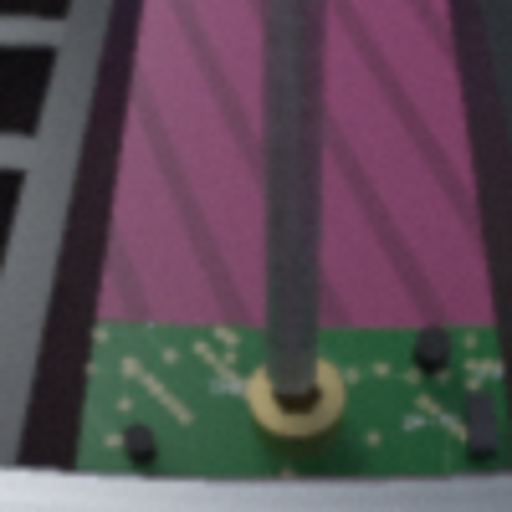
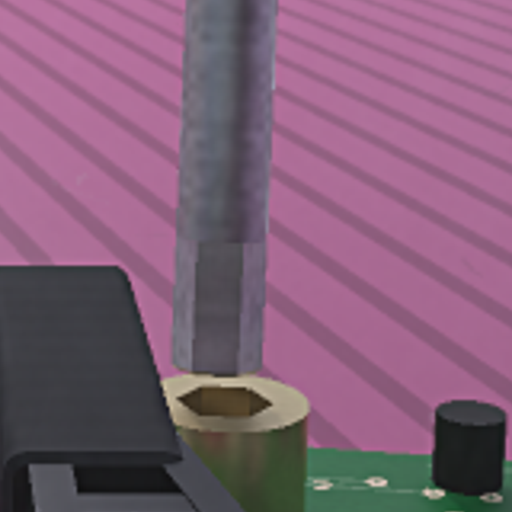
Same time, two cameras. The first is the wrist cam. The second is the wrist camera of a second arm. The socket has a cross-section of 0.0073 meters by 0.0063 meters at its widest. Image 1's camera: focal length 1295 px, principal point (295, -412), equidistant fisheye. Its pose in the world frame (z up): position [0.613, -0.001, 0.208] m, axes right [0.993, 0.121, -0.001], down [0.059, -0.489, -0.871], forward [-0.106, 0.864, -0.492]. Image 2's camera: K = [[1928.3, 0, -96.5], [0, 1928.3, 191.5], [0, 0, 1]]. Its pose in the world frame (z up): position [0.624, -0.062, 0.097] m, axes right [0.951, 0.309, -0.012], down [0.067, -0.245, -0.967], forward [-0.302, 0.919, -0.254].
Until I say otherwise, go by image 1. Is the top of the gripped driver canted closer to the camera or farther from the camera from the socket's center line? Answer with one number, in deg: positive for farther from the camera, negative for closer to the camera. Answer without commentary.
11

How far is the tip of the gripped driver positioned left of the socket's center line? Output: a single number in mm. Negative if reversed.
0.7

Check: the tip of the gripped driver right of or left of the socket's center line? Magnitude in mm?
left, 0.7 mm

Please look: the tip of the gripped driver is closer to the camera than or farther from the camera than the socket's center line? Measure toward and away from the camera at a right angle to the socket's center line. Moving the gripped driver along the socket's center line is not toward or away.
farther
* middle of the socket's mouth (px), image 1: (296, 394)
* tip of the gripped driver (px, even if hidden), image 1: (291, 379)
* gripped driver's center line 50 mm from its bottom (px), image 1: (293, 104)
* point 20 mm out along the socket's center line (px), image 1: (296, 326)
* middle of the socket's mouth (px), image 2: (224, 401)
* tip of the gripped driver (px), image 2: (215, 371)
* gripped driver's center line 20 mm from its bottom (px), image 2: (227, 104)
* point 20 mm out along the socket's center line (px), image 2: (232, 139)
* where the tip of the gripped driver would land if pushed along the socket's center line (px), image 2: (215, 394)
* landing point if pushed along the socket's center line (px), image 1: (291, 385)
